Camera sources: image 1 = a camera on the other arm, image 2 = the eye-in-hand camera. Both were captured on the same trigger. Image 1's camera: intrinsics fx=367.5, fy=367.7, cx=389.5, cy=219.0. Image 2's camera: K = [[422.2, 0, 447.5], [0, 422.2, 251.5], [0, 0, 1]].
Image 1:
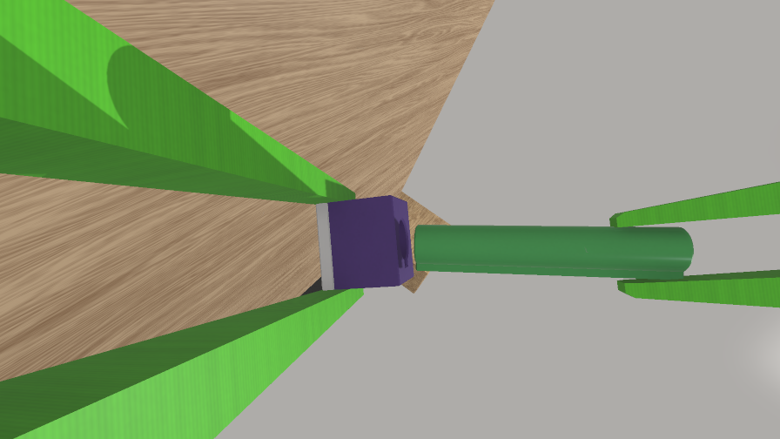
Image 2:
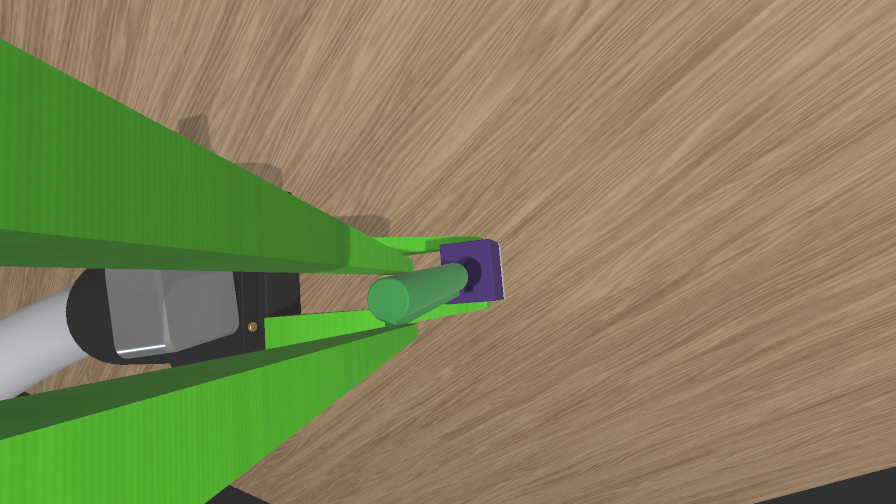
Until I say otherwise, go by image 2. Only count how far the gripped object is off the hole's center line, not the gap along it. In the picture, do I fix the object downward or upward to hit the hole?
Fix it upward in the picture.
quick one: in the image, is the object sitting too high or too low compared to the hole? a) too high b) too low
b
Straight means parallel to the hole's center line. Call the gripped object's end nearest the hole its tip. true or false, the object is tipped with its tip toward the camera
false
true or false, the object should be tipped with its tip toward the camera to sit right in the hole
true
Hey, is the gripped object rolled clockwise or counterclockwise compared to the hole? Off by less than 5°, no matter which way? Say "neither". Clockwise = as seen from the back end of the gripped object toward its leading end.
neither
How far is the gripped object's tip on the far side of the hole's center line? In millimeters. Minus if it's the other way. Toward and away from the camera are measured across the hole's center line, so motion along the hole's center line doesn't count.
+3.7
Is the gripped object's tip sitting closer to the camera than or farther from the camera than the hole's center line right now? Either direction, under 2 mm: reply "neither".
farther
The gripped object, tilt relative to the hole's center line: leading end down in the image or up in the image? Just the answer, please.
up
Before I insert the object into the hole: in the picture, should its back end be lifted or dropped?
Lifted
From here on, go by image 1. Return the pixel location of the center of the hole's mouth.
[404, 239]
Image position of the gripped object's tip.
[416, 244]
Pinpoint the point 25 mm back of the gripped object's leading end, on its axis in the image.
[503, 246]
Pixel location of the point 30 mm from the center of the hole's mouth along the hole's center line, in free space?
[503, 230]
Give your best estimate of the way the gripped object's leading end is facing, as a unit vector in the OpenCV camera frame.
[-0.98, -0.01, 0.21]
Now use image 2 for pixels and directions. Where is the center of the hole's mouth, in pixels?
[466, 272]
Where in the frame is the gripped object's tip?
[454, 276]
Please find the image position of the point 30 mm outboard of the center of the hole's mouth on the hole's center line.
[443, 269]
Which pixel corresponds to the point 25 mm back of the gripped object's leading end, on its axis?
[437, 282]
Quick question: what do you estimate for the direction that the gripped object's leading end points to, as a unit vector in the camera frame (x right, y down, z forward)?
[0.26, -0.03, 0.96]
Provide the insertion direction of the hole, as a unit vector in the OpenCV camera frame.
[0.31, 0.07, 0.95]
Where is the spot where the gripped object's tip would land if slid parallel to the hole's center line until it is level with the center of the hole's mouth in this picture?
[457, 277]
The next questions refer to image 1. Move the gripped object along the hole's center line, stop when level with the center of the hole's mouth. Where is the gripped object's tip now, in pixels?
[401, 245]
